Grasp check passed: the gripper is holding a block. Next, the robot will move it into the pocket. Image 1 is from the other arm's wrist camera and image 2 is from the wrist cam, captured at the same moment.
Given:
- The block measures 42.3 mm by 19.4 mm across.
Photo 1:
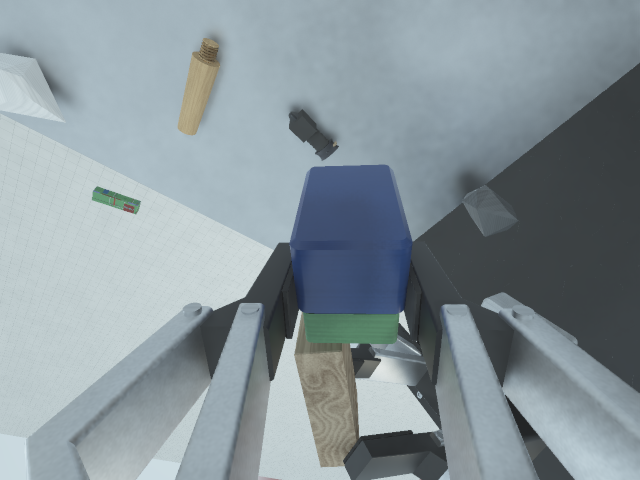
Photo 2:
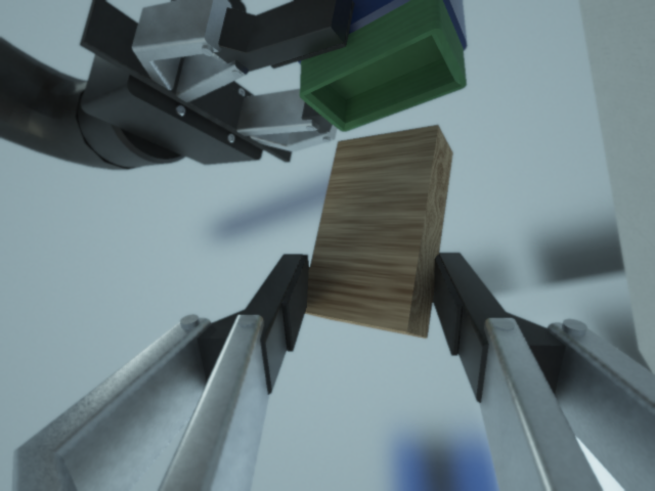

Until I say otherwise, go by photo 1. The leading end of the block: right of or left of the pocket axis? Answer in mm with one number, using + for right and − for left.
-14
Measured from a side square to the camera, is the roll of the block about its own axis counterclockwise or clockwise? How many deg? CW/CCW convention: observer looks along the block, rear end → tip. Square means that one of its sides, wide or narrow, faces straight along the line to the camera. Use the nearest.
10° counterclockwise
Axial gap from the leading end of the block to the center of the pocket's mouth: 16 mm
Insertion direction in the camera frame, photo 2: [0.01, -0.97, 0.24]
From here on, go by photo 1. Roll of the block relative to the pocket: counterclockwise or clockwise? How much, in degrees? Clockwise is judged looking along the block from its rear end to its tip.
1° clockwise
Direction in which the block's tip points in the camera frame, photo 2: [0.20, -0.95, 0.22]
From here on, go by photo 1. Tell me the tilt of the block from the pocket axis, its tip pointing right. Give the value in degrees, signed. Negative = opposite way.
-5
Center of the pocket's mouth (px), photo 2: [380, 91]
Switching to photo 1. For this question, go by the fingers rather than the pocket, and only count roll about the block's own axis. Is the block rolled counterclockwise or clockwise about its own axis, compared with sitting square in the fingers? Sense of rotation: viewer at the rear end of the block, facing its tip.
Counterclockwise
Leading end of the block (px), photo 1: [320, 318]
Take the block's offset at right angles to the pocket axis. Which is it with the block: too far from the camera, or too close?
Too close to the camera, 1 mm.
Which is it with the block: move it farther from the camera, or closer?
Move it farther from the camera, 1 mm.
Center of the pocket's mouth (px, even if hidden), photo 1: [350, 289]
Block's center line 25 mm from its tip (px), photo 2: [383, 203]
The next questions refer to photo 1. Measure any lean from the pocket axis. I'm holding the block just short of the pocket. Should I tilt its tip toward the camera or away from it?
Toward the camera.
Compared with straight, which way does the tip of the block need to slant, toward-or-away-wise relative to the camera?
Toward the camera
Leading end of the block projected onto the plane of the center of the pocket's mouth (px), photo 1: [318, 292]
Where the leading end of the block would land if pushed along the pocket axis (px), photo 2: [392, 110]
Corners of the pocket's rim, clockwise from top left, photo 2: [310, 96], [431, 39], [455, 85], [345, 127]
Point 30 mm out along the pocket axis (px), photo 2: [383, 162]
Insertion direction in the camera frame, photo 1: [-0.06, -0.82, -0.56]
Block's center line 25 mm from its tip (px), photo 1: [328, 360]
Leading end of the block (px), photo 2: [393, 145]
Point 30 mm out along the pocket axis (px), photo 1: [350, 336]
